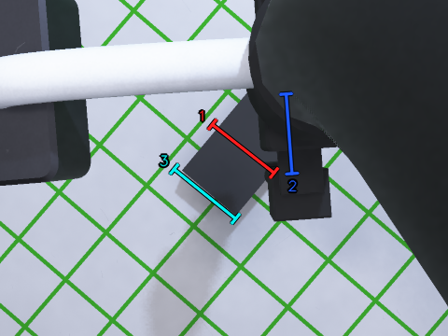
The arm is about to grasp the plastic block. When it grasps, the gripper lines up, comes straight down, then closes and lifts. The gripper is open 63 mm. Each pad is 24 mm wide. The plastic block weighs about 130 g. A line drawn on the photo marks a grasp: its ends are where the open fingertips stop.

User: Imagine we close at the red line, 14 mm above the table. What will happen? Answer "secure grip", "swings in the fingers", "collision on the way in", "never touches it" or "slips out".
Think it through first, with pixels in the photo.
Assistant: Open fingertips: [212, 124] and [274, 172]
Way in: clear.
The fingers overlap it by 17 mm from their tips.
Width at the pads: 55 mm
Once gripped, the pads press on it head-on.
Weight: about 130 g
Center of mass: [244, 150], 0 mm horizontally from the middle of where it's gripped
The pads can hold that.
Answer: secure grip
